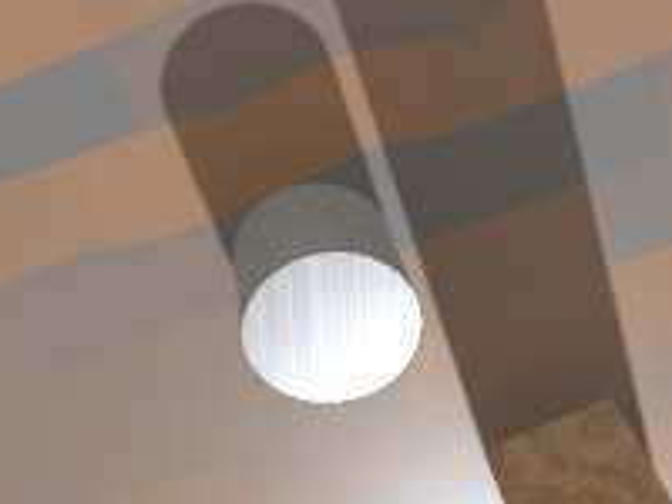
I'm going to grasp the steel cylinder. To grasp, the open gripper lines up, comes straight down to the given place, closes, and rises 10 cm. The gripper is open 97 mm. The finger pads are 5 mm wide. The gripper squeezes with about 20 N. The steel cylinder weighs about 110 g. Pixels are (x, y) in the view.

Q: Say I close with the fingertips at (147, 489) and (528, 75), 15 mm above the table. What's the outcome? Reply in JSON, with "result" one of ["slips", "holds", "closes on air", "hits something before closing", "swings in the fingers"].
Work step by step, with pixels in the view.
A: Way in: clear.
The fingers overlap it by 8 mm from their tips.
Width at the pads: 27 mm
Once gripped, the pads press on it head-on.
Weight: about 110 g
Center of mass: (321, 290), 1 mm horizontally from the middle of where it's gripped
The pads can hold that.
Answer: {"result": "holds"}
